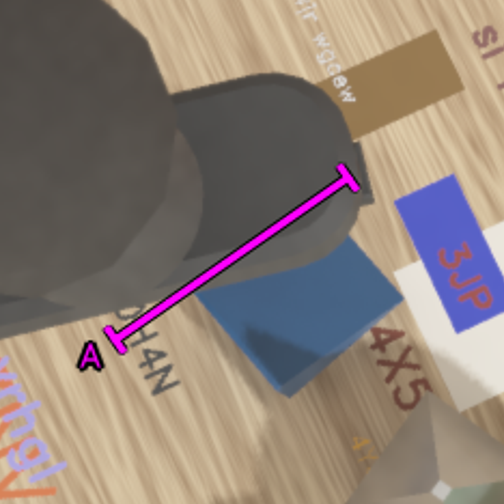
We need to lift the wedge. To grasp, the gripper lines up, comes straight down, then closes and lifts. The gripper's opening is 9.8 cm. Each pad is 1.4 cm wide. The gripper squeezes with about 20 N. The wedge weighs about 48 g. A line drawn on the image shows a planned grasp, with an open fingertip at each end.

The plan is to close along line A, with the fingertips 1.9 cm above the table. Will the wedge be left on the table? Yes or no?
Yes
